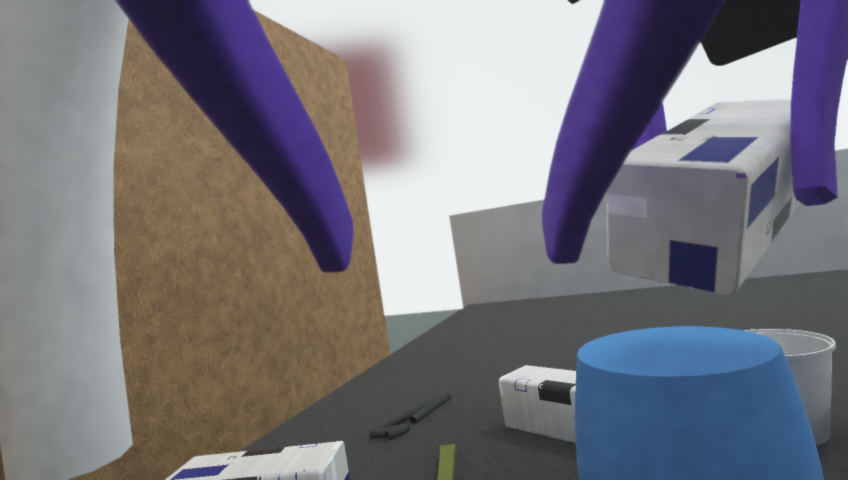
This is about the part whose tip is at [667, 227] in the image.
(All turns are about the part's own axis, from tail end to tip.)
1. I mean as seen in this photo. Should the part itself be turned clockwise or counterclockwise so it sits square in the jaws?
counterclockwise
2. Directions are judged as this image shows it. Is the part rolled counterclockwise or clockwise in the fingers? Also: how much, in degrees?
14° clockwise
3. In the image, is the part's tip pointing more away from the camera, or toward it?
toward
